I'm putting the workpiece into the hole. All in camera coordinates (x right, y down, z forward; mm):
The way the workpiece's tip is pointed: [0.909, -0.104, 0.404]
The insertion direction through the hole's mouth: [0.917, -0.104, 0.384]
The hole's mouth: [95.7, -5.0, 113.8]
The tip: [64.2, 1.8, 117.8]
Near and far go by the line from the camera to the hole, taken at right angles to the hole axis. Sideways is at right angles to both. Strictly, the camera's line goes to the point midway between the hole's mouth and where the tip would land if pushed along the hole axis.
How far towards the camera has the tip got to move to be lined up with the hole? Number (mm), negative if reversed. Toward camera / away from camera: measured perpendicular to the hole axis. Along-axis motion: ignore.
16.2

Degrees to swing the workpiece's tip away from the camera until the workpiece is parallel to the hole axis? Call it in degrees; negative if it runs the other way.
-1.2

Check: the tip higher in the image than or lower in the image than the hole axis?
lower
